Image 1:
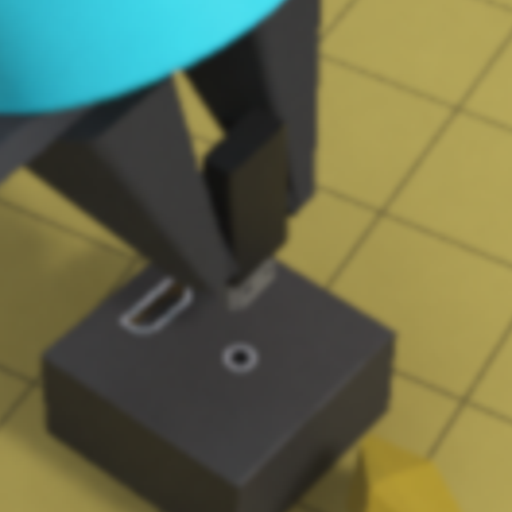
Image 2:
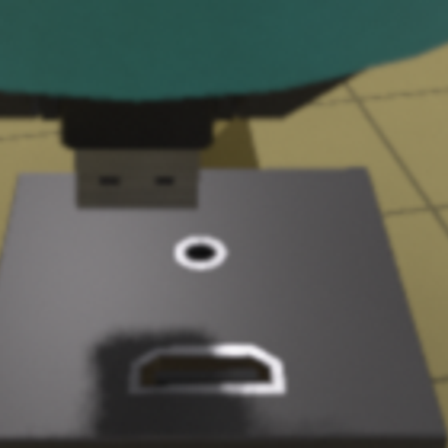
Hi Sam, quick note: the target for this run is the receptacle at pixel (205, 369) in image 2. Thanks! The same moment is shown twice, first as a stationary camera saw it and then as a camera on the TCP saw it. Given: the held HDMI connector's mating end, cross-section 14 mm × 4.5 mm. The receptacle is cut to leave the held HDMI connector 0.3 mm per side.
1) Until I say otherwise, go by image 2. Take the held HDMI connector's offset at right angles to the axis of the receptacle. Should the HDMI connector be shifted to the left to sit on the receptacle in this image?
No
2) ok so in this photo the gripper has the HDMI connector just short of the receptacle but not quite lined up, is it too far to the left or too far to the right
too far to the left
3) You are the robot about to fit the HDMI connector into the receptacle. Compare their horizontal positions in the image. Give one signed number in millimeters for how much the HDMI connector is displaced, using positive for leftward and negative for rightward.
+7 mm
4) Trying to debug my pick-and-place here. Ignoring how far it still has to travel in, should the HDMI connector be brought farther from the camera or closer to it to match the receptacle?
Closer
